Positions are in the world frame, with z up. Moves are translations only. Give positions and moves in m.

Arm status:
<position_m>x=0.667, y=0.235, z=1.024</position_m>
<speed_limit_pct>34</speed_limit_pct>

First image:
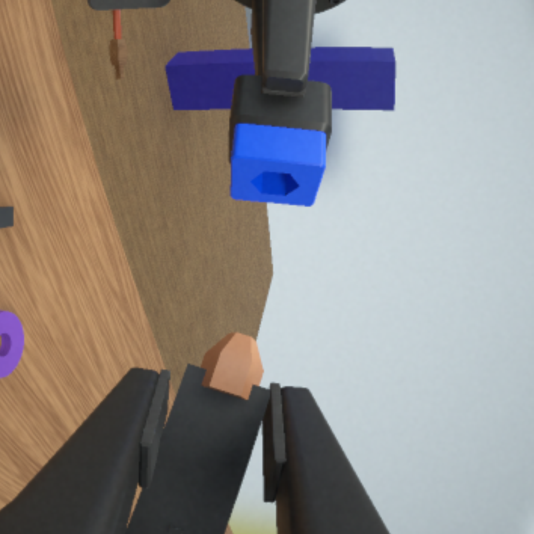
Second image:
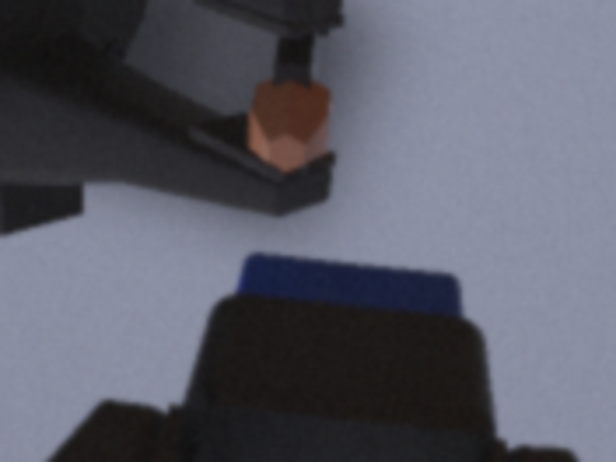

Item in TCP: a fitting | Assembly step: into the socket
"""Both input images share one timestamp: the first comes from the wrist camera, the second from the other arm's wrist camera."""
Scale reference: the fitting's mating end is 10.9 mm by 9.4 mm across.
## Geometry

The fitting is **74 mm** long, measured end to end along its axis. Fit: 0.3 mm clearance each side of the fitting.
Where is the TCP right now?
x=0.667, y=0.235, z=1.024
